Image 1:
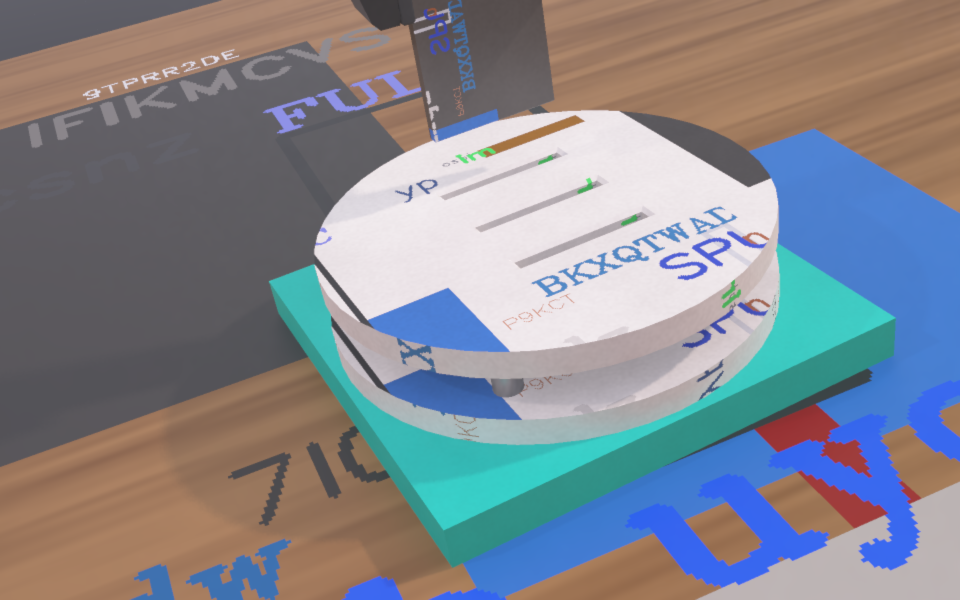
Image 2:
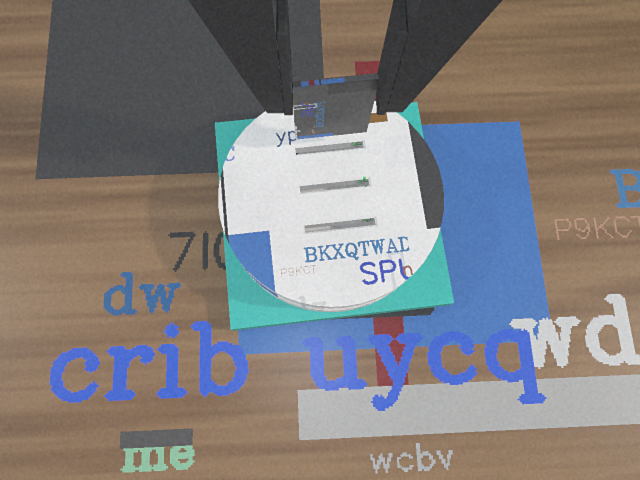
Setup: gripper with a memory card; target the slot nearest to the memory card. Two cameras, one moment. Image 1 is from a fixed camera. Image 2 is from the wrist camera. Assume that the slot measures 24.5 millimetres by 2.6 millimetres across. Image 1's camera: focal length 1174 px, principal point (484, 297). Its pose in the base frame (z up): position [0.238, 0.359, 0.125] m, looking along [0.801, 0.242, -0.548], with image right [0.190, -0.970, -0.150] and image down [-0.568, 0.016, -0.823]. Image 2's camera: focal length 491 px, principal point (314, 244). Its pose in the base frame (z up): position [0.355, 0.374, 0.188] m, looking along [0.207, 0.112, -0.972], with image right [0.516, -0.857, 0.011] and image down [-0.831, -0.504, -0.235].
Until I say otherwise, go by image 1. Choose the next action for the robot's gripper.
It's lined up and straight, so guide it straight in.
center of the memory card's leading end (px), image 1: (493, 119)
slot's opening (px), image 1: (502, 173)
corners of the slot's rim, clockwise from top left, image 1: (439, 192), (556, 149), (563, 154), (445, 198)
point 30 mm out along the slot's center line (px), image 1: (476, 17)
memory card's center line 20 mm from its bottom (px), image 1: (476, 12)
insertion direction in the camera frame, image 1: [0.15, 0.82, 0.55]
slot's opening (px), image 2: (329, 147)
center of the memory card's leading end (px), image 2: (330, 133)
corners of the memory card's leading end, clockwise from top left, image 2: (294, 134), (365, 126), (366, 132), (295, 139)
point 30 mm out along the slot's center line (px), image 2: (333, 104)
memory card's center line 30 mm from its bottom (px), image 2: (335, 84)
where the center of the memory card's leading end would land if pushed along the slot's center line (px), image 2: (329, 147)
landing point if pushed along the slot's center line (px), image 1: (502, 173)
